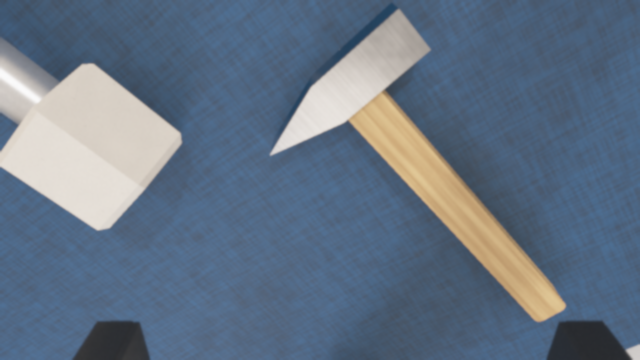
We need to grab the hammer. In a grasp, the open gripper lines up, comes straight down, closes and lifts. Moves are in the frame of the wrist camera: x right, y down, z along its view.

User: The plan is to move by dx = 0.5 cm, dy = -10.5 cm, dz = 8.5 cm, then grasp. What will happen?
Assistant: A finger catches its edge, and pushes it aside.

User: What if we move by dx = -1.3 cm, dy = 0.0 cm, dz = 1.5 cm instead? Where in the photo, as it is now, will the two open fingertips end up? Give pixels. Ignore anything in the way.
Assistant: [120, 318] and [471, 318]

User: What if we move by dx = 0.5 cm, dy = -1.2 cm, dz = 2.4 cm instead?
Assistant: [198, 265] and [524, 264]

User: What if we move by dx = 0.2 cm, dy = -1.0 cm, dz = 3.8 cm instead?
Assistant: [200, 263] and [492, 262]
